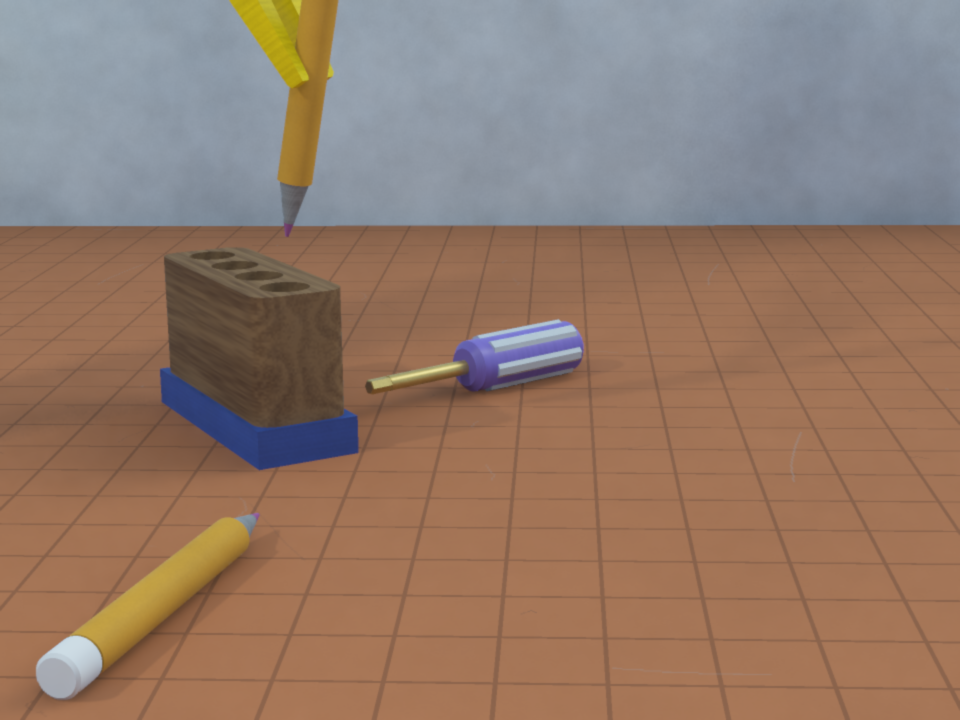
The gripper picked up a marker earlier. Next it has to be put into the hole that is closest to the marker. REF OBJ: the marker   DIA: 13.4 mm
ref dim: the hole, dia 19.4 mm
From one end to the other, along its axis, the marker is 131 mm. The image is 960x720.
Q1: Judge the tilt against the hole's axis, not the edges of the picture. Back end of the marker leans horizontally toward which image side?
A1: Right
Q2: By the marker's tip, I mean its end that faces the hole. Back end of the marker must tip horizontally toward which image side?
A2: Left
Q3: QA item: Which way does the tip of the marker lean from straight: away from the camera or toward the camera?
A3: The tip leans 7° away from the camera.
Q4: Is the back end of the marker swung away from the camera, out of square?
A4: No
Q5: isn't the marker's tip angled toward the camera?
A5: no
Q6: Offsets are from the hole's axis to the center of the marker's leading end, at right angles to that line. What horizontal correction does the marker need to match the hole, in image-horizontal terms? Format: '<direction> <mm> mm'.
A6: left 1.6 mm
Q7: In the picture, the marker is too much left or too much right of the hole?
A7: Too much right
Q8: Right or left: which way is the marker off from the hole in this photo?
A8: It's off to the right.
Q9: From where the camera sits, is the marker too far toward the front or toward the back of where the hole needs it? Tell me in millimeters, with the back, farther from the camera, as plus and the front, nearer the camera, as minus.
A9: +4.7 mm
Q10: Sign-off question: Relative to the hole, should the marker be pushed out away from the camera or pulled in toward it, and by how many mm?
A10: In toward the camera, 4.7 mm
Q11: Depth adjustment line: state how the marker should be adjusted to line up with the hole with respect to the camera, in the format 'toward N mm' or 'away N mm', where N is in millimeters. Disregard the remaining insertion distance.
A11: toward 4.7 mm
